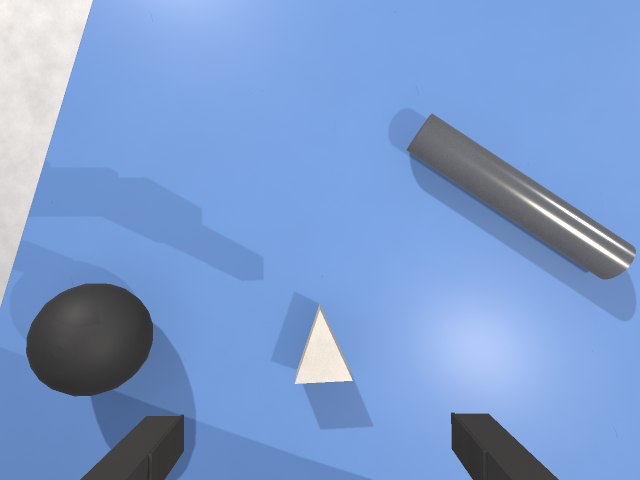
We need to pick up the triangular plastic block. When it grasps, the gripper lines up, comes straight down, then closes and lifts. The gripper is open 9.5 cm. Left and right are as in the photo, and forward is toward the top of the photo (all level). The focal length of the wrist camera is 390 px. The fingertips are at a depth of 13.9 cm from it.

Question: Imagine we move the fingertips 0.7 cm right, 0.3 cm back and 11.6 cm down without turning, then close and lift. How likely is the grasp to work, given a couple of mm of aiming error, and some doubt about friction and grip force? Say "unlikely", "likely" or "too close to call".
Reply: unlikely

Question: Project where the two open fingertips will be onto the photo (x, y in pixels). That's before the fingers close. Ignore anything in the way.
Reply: [255, 355] and [400, 354]
